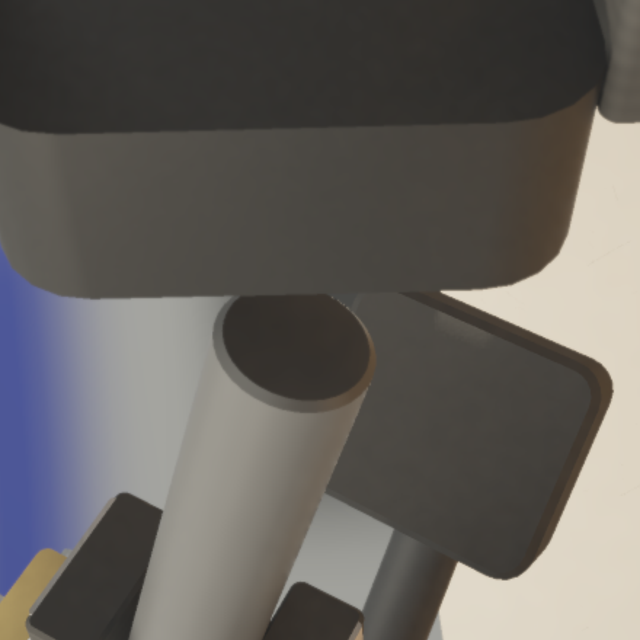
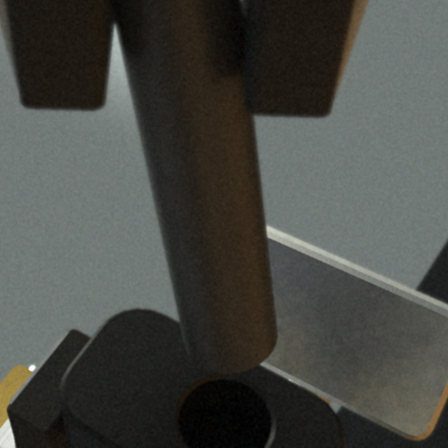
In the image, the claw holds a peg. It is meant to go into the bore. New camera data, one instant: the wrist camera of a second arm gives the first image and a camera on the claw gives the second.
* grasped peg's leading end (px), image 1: x=296, y=339
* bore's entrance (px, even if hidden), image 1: x=335, y=186
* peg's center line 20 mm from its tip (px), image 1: x=248, y=480
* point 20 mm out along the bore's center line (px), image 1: x=332, y=345
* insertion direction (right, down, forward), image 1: [-0.03, -0.67, -0.74]
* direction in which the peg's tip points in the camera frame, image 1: [0.20, -0.69, -0.69]
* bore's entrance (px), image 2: x=225, y=419
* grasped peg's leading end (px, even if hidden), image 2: x=231, y=338
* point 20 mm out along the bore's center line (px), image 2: x=235, y=348
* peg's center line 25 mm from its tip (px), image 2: x=209, y=206
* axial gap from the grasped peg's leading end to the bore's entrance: 11 mm
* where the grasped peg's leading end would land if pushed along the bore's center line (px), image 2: x=225, y=378
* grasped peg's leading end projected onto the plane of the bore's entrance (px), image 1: x=295, y=245

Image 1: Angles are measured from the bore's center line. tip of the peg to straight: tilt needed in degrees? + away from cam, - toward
-3°

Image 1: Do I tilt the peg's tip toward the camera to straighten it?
Yes.

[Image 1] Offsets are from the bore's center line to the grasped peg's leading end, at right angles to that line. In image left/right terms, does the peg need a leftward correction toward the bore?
No

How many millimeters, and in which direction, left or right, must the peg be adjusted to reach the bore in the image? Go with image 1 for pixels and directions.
3 mm, right

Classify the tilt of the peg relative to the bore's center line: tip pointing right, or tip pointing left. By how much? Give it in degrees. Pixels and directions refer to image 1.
right, 13 deg

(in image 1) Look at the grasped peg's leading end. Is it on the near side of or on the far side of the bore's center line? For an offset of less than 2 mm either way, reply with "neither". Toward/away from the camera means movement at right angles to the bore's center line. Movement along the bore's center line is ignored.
near side

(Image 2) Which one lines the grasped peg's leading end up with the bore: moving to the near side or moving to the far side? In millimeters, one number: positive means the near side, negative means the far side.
7

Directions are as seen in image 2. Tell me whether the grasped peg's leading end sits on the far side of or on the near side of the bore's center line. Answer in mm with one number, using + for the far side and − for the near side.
7

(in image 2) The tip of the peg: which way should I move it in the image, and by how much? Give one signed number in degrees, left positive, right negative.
11°

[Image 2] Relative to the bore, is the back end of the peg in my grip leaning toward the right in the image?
No
